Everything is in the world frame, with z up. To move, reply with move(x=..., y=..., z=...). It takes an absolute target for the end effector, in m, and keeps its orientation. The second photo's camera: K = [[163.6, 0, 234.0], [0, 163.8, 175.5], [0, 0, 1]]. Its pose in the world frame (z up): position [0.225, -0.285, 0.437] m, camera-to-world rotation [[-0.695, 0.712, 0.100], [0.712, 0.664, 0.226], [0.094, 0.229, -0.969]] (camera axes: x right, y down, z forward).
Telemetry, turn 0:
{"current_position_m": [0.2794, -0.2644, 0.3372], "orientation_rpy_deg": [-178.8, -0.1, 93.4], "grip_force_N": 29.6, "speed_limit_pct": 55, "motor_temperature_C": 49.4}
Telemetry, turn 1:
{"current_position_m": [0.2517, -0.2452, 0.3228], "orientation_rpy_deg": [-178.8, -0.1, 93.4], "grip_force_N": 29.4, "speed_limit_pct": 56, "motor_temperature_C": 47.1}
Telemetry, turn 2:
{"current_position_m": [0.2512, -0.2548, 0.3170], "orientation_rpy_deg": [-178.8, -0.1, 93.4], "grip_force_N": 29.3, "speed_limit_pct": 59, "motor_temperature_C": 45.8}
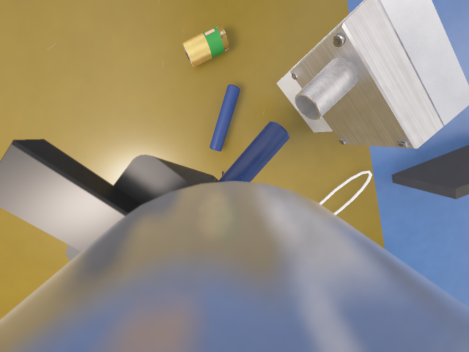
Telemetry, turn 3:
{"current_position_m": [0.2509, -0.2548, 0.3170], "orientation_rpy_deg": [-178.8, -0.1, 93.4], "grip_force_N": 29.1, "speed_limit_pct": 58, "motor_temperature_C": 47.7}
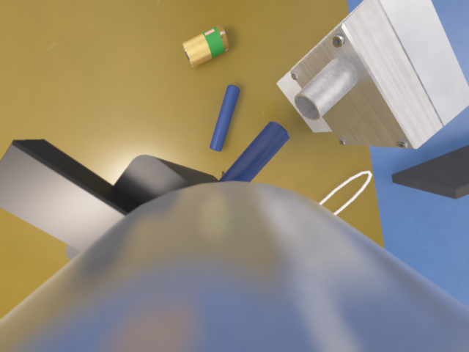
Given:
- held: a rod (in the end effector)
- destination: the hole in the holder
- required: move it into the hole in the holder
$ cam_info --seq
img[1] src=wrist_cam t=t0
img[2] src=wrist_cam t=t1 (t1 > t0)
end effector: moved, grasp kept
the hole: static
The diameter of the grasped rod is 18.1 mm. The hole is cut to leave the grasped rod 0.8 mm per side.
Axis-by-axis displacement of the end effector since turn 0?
[-0.0285, 0.0096, -0.0202]
